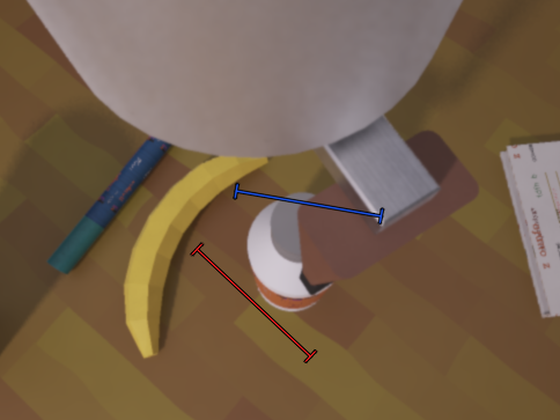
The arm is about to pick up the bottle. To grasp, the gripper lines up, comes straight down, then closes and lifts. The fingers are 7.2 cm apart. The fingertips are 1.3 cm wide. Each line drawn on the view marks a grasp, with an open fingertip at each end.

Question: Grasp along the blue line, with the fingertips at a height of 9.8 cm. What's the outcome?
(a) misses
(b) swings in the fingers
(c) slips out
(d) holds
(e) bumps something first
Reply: c
